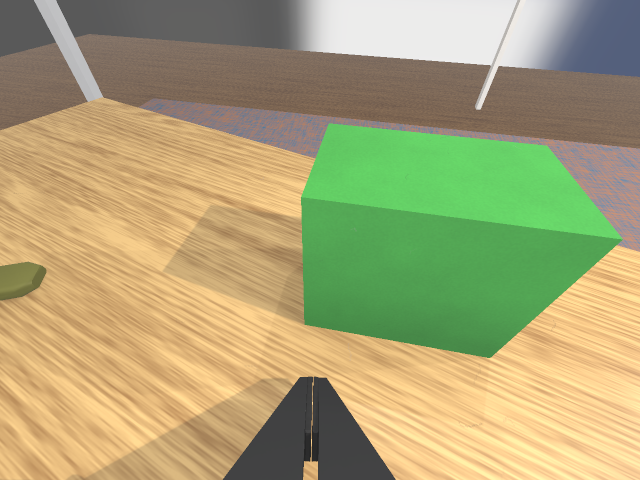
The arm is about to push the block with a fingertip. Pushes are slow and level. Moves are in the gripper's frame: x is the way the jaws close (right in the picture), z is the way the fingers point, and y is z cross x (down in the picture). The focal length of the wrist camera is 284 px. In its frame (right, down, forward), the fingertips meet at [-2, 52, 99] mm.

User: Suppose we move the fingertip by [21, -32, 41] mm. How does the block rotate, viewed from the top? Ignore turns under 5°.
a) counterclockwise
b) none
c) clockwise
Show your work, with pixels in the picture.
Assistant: The push goes from [312, 388] to [360, 272].
In the picture, it goes mostly up.
The center of mass is at [412, 245]. Projected to the push's height, it's at [399, 280].
The push's line passes left of the center of mass.
Pushing up, left of the center of mass, turns it clockwise.
Answer: c
